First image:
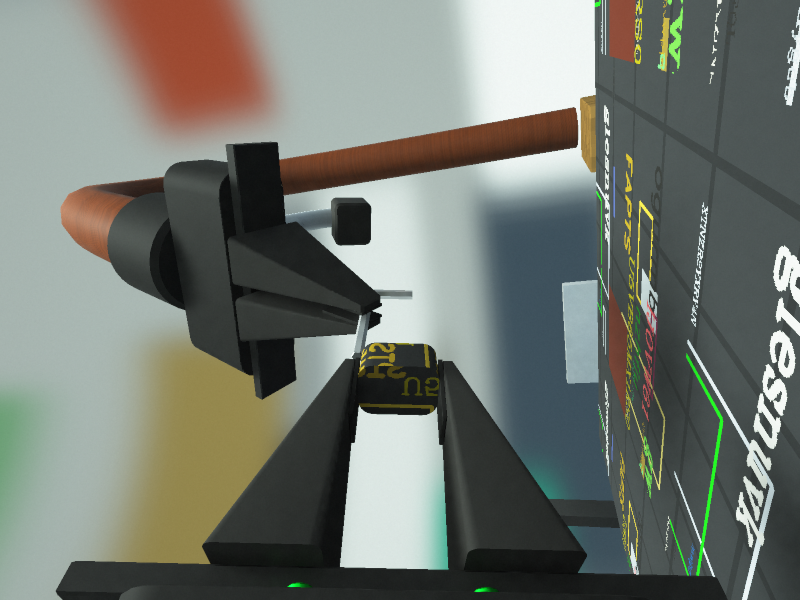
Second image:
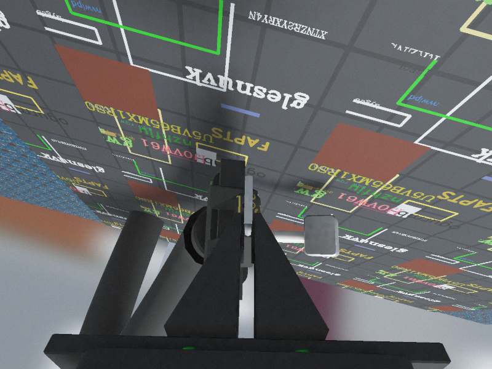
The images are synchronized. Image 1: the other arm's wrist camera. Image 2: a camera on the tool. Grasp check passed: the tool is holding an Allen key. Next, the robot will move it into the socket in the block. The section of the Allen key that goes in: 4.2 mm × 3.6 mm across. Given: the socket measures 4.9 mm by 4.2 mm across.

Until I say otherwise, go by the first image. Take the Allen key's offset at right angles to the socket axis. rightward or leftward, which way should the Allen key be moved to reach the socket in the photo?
rightward
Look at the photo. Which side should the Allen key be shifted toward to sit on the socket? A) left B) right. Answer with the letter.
B
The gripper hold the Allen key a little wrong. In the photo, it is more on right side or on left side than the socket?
Left side
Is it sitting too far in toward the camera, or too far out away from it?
Too far in toward the camera
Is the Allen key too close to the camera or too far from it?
Too close
